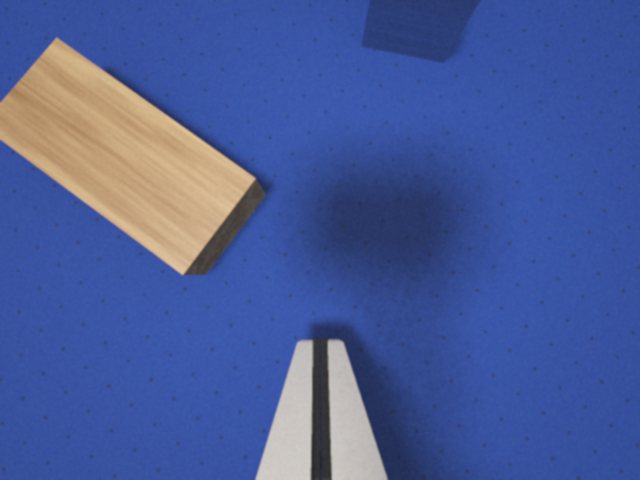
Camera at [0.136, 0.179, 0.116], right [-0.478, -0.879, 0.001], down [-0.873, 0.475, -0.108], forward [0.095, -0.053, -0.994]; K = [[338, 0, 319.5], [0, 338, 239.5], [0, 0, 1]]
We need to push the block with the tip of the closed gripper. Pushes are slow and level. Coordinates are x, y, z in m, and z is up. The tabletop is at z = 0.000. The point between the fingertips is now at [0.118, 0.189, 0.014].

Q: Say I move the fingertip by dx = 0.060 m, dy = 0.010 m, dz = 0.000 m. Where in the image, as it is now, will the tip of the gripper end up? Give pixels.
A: [198, 187]

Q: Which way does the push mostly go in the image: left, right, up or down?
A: up

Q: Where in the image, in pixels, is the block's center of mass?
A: [135, 162]

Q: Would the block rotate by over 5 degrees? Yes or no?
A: Yes
